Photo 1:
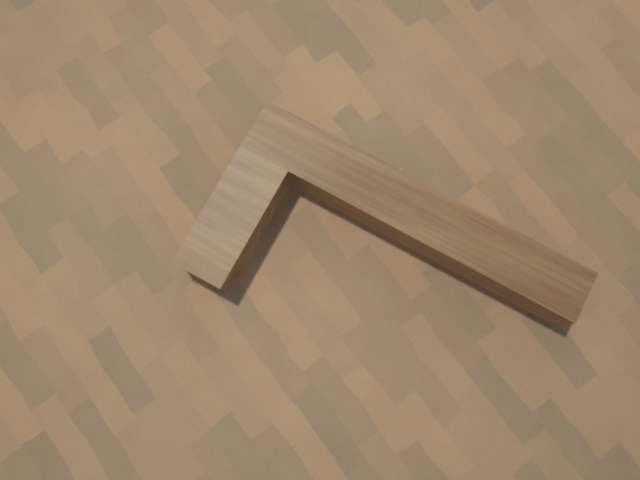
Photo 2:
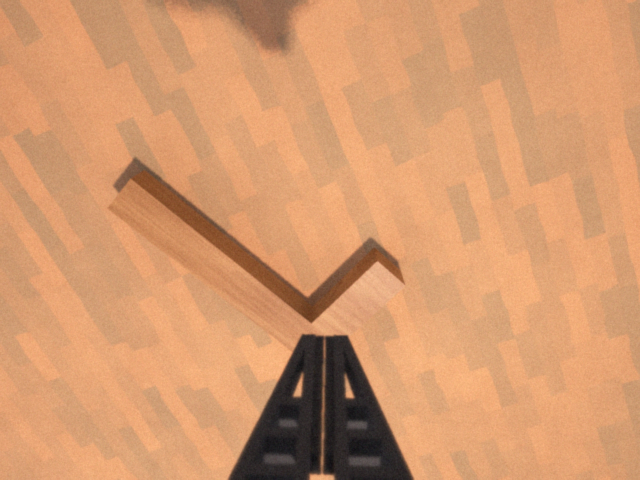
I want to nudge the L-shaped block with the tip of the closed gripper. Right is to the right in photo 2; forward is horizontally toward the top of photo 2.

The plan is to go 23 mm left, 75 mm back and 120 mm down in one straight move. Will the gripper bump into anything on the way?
No.
